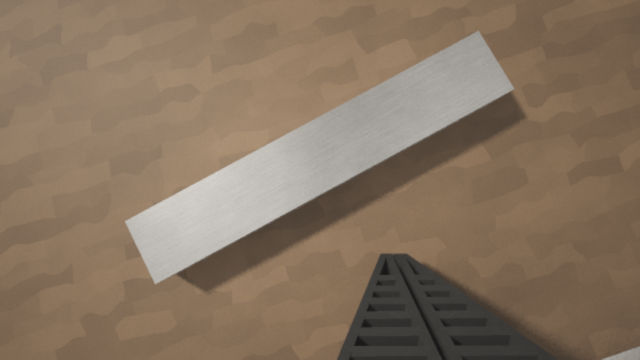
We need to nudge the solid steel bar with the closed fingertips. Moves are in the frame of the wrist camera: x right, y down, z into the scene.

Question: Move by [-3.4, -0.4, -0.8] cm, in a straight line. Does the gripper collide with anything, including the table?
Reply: No

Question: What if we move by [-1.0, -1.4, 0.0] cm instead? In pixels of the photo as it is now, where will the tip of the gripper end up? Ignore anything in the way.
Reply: [369, 237]

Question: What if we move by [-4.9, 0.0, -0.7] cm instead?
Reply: [275, 273]

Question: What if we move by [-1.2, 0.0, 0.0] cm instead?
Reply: [363, 269]

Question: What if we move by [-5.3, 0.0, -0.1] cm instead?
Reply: [268, 269]
